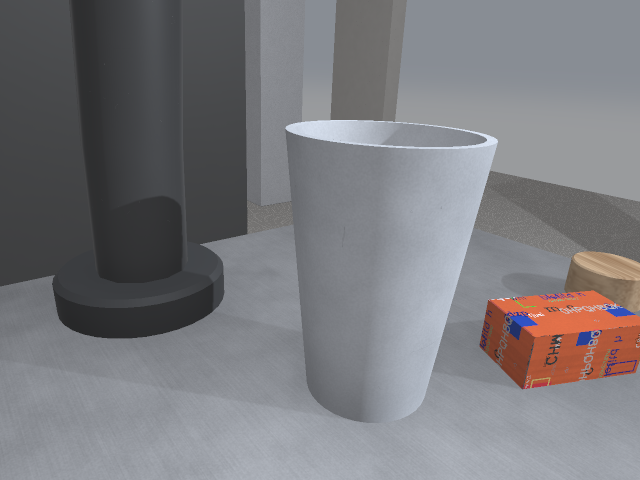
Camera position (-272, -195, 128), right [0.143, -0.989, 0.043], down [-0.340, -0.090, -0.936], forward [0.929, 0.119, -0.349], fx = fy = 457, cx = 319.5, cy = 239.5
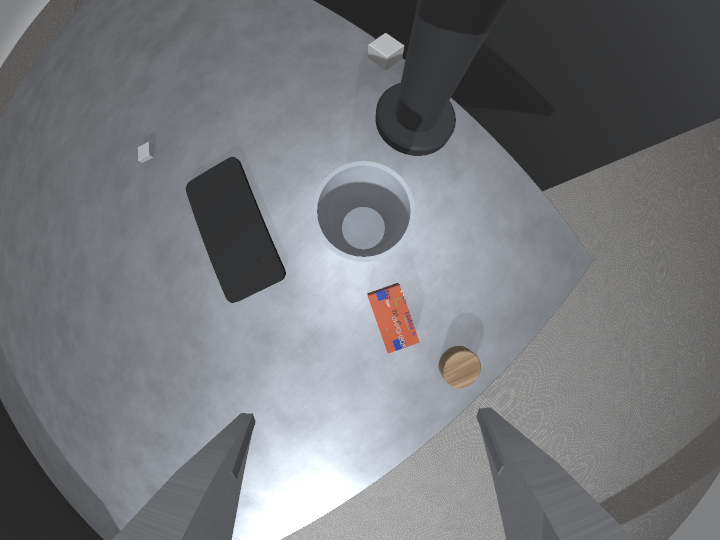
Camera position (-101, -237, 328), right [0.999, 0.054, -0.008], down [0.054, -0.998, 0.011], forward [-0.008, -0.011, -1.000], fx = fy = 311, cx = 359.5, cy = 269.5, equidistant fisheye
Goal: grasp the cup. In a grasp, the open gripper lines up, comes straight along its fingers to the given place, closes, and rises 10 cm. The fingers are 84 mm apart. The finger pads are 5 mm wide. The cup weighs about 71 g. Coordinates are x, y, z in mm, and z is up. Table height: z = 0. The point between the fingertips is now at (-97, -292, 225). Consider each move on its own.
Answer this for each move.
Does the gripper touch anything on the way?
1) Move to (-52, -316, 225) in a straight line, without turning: No.
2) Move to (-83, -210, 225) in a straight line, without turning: No.
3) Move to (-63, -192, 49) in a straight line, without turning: Yes.
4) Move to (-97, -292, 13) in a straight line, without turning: Yes.
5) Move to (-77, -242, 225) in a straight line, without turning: No.
